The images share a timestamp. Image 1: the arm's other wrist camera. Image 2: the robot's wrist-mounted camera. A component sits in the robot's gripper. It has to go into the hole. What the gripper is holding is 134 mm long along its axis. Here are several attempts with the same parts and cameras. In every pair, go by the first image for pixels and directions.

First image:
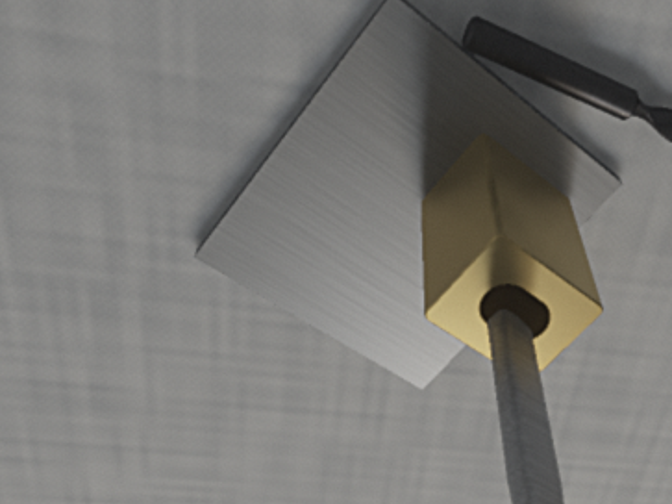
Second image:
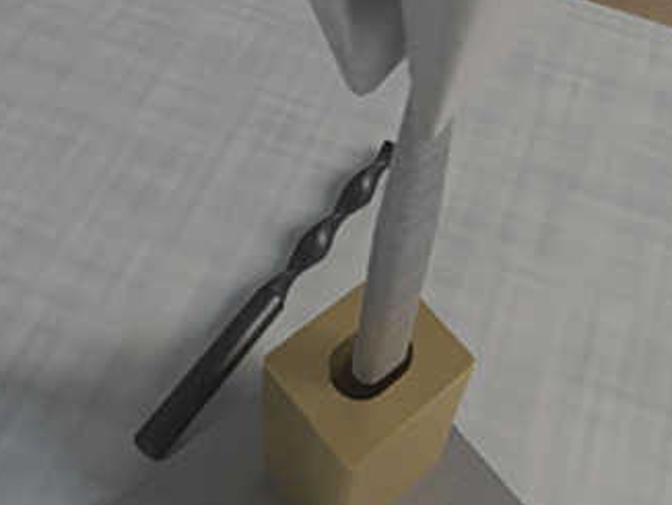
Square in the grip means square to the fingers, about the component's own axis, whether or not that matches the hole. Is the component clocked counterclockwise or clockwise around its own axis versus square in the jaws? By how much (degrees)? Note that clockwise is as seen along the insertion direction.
clockwise, 11 degrees

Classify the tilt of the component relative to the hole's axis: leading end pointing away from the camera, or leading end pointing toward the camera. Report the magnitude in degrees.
0 degrees
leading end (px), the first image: (508, 319)

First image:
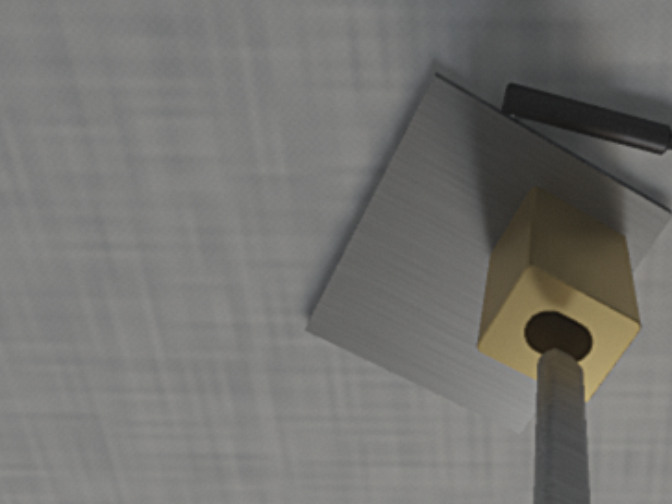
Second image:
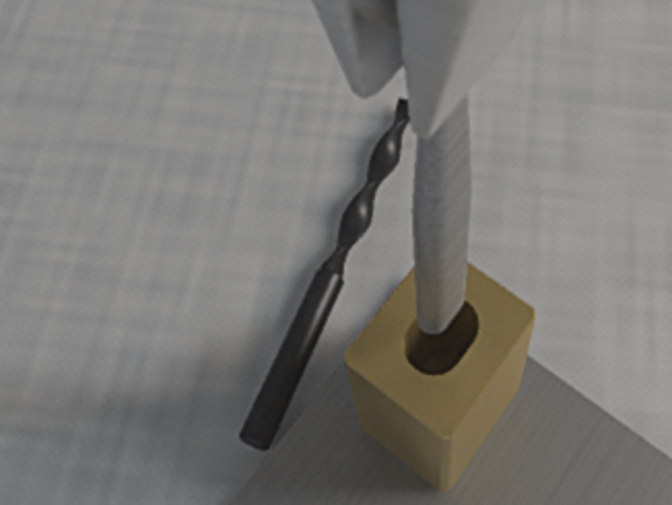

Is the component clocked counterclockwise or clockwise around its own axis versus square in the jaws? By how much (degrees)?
0 degrees

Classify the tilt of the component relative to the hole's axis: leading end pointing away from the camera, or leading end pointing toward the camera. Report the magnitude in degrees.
0 degrees
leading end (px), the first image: (560, 358)

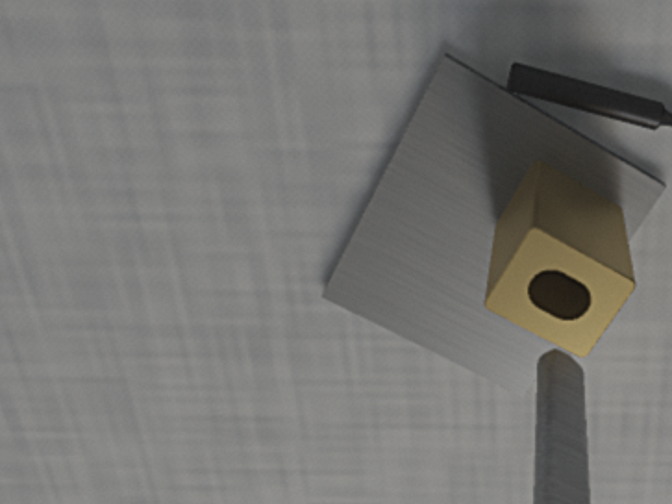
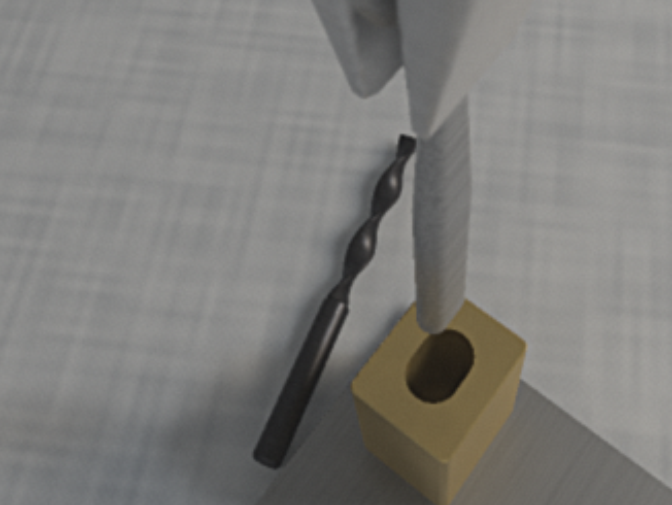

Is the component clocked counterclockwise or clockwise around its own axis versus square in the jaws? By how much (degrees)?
0 degrees

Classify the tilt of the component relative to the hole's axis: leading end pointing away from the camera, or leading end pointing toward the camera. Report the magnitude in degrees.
0 degrees
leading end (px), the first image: (560, 358)
